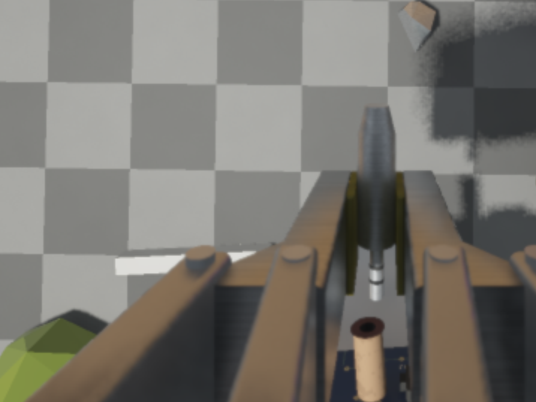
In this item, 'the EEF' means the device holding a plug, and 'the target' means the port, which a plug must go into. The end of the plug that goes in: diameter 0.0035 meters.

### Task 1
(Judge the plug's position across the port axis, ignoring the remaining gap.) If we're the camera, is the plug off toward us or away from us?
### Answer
away from us

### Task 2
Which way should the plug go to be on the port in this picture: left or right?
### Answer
left

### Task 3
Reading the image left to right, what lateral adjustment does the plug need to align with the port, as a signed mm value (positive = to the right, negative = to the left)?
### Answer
-2.7 mm

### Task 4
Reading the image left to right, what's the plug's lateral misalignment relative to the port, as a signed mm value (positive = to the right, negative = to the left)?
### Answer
+2.7 mm

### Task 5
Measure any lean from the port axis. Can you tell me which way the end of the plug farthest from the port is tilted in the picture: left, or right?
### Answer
Right

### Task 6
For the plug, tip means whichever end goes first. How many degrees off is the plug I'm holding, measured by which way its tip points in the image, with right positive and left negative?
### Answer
-4°

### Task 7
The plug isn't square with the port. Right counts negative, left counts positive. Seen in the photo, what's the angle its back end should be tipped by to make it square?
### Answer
4°

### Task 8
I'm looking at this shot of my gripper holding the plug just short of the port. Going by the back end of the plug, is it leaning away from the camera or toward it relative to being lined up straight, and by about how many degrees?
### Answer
Toward the camera, 2°

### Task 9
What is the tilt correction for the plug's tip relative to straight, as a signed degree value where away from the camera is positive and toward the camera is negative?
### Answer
-2°
